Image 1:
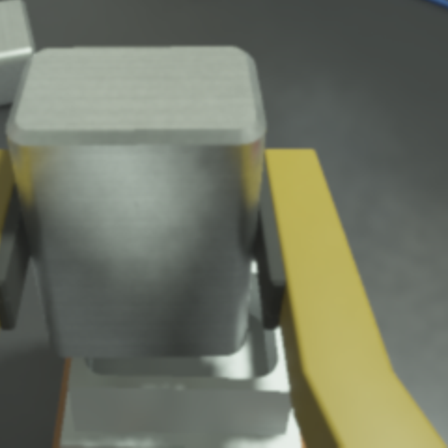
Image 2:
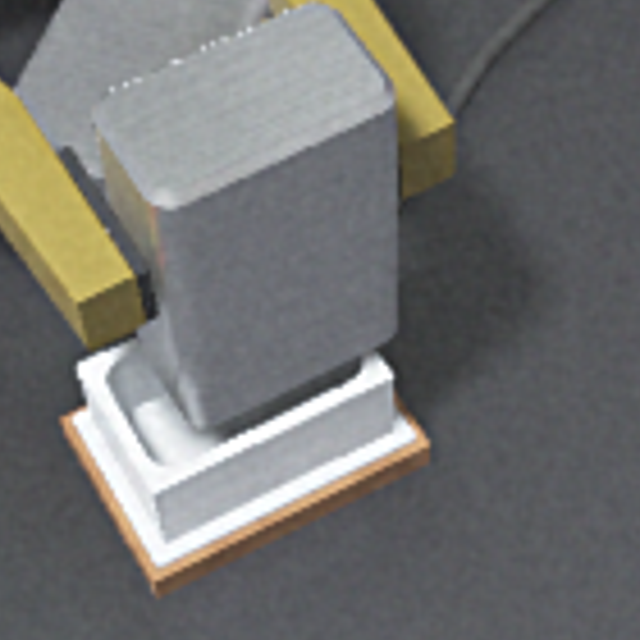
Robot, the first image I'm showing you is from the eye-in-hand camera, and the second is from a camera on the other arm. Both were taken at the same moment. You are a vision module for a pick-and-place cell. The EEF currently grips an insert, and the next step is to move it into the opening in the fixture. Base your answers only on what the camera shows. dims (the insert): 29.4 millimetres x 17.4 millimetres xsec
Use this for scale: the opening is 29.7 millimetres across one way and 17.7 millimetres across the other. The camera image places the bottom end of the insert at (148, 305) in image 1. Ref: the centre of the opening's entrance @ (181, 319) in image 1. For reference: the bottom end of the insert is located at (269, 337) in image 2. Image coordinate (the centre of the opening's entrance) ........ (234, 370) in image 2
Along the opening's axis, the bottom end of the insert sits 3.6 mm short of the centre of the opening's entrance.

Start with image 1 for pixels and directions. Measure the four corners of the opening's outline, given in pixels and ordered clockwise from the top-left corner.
(94, 268), (267, 271), (281, 378), (80, 375)

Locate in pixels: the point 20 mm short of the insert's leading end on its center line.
(144, 221)

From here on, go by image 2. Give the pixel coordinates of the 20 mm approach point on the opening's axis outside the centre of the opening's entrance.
(219, 276)

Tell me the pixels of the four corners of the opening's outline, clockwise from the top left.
(95, 369), (305, 270), (373, 371), (158, 476)

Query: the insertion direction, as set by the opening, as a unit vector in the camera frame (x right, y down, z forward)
[0.04, 0.49, 0.87]

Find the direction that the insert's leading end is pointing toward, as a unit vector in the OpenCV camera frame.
[0.03, 0.50, 0.87]

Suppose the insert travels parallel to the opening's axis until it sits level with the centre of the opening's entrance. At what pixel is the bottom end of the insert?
(271, 353)

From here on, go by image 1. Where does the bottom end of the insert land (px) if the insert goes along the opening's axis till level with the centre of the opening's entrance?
(148, 318)

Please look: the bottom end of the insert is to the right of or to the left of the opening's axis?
left

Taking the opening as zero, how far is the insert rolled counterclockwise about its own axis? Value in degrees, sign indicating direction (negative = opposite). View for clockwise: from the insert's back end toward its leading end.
1
